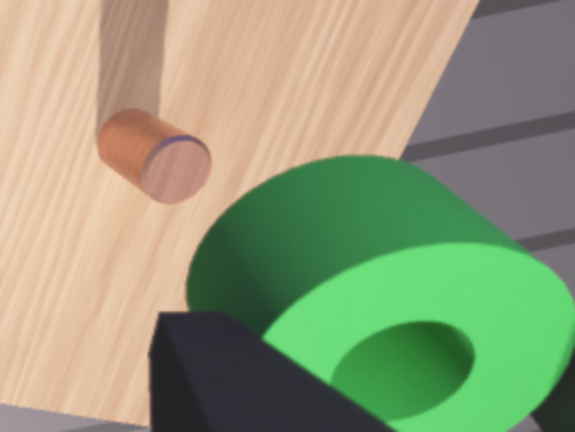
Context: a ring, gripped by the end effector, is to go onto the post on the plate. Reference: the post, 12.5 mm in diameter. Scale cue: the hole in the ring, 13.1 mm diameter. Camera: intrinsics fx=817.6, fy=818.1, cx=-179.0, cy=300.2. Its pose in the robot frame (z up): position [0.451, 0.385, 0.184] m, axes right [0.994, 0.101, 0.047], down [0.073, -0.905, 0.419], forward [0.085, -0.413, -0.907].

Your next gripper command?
Swing the ring's back end 6.4 degrees to the right and 9.6 degrees toward the top of the picture, pivoting on its leading end. Move the ring 4.8 mm to the right and 1.4 mm toward the bottom of the picture. Then guide it straight on.
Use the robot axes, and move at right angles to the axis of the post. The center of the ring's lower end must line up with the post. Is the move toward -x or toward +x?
+x
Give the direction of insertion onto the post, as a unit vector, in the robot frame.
[0.00, 0.00, -1.00]
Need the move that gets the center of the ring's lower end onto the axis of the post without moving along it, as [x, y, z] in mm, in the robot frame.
[4.9, -0.9, 0.0]
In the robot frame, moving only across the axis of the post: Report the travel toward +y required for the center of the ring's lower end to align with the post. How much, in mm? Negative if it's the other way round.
-0.9
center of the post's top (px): (178, 171)
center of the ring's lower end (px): (316, 269)
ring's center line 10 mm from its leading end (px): (356, 318)
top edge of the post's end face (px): (184, 141)
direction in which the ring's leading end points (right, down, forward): [0.07, -0.56, 0.82]
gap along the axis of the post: 47.3 mm
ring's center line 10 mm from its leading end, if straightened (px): (371, 304)
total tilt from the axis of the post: 11.5 degrees
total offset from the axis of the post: 5.0 mm
